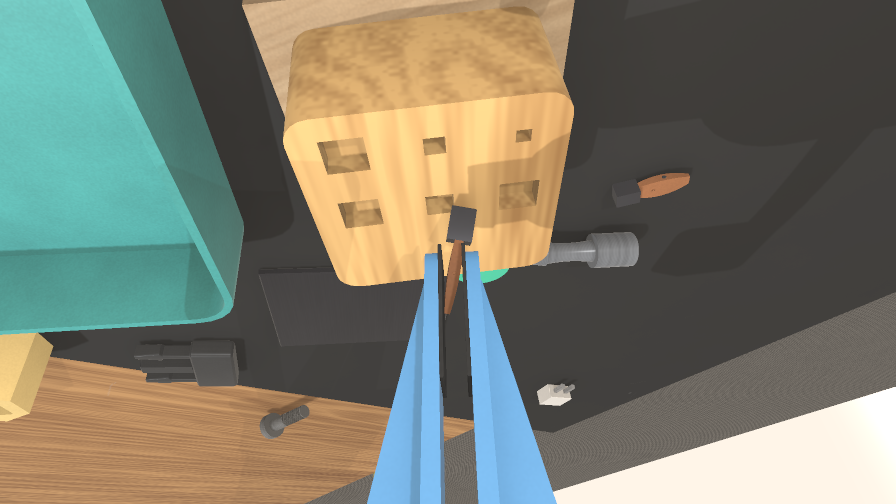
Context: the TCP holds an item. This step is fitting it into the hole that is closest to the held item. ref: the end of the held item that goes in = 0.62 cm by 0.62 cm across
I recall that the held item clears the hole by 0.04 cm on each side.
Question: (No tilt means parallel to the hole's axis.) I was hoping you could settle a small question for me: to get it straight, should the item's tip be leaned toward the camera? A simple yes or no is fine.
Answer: No
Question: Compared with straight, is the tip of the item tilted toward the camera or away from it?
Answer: The tip is tilted 27.1° toward the camera.
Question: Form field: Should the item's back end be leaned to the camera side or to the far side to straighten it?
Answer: The back end should be leaned 27.1° to the camera side.
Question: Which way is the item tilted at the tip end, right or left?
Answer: Right
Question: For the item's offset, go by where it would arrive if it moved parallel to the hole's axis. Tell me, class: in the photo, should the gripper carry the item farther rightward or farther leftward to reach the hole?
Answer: It should carry it farther leftward.
